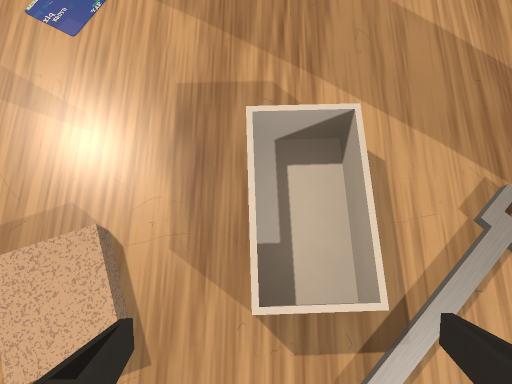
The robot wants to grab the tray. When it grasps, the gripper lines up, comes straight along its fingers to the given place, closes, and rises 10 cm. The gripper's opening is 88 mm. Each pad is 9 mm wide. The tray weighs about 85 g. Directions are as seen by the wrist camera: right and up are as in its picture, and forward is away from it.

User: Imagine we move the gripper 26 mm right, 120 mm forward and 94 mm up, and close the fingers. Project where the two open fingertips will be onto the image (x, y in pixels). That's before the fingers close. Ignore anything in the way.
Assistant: [242, 106] and [381, 105]

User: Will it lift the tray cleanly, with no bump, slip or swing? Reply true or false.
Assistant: false
